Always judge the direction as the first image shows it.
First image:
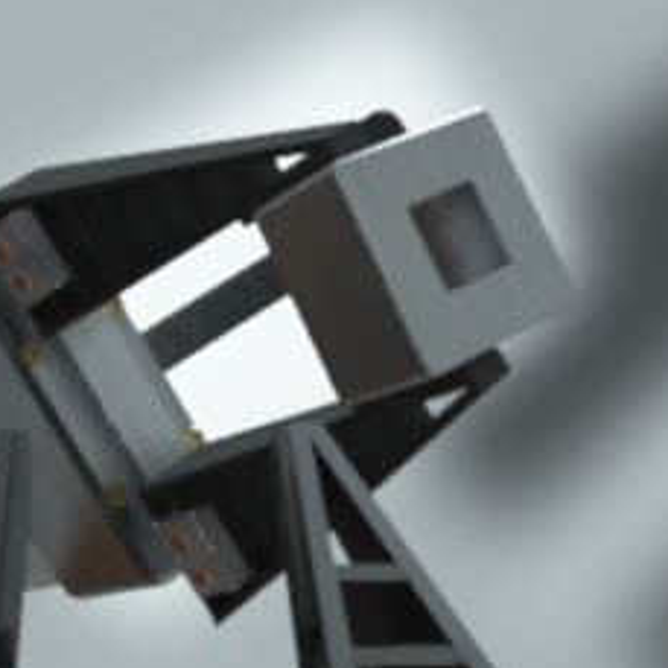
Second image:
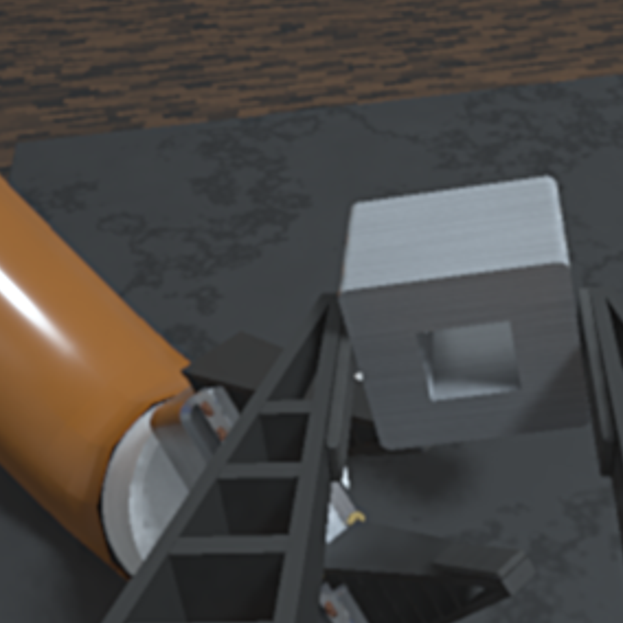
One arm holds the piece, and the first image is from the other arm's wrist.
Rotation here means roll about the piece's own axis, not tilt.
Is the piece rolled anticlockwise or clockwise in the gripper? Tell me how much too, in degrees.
8° clockwise
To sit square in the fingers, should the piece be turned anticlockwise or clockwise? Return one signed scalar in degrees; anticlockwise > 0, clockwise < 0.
8
